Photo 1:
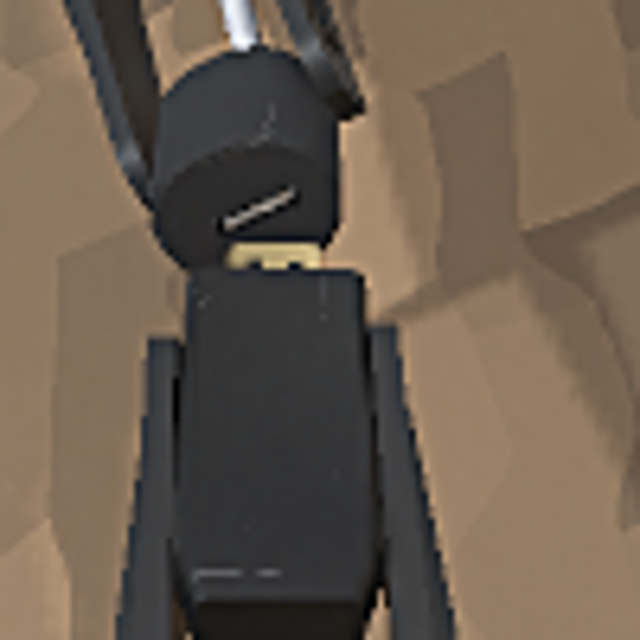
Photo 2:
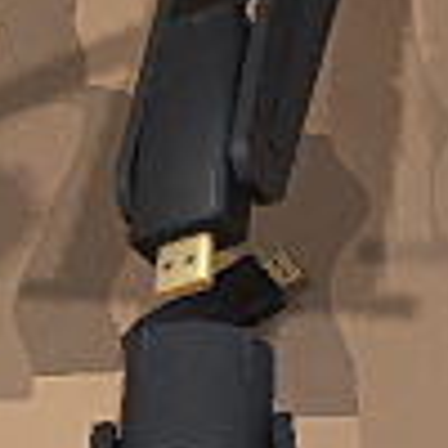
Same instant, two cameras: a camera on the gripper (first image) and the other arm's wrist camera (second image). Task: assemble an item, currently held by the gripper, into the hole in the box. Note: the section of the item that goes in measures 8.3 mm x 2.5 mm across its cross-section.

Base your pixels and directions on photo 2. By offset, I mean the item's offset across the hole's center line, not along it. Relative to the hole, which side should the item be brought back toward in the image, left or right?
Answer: Right
